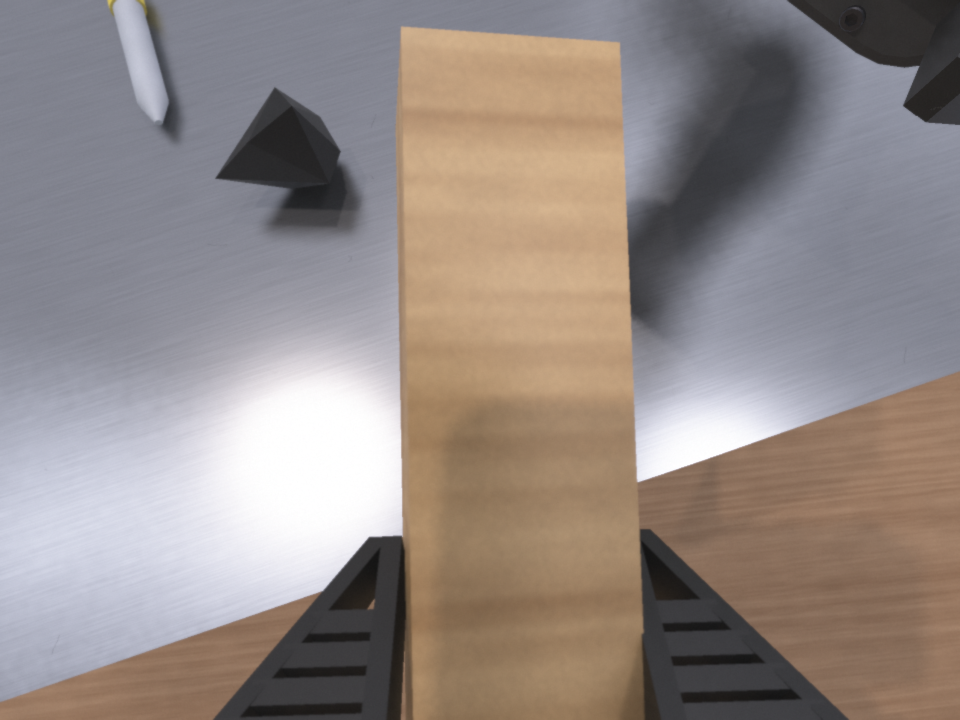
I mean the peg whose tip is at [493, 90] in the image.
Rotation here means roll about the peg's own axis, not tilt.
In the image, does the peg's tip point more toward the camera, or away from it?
Away
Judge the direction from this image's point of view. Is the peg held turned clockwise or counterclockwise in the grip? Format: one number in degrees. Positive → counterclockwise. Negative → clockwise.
-9
